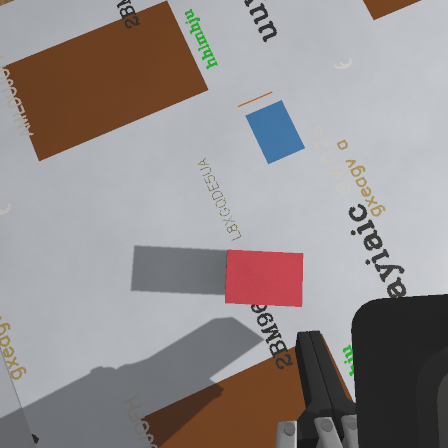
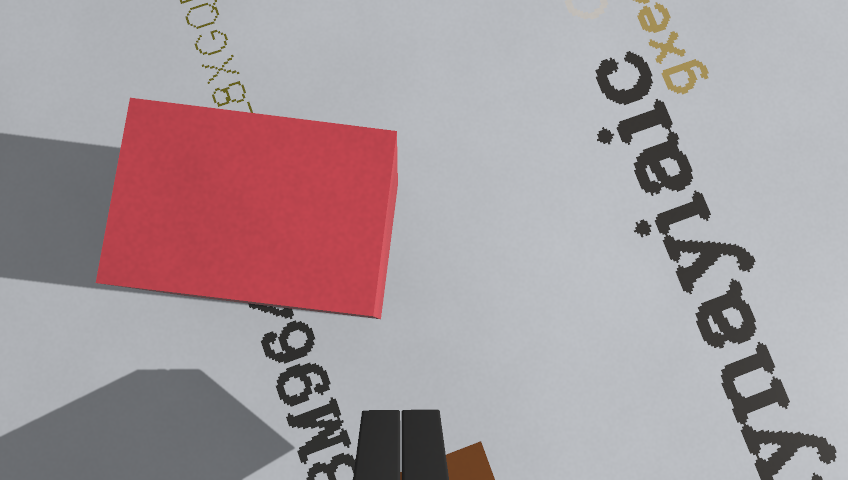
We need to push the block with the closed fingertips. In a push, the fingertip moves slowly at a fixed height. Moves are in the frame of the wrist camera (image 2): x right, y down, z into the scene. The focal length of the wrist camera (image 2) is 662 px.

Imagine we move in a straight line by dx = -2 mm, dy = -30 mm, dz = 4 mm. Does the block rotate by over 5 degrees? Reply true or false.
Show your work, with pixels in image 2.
The push goes from (400, 447) to (388, 256).
In image 2, it goes mostly up.
The center of mass is at (274, 224). Projected to the push's height, it's at (268, 220).
The push's line passes right of the center of mass.
Pushing up, right of the center of mass, turns it counterclockwise.
Answer: true
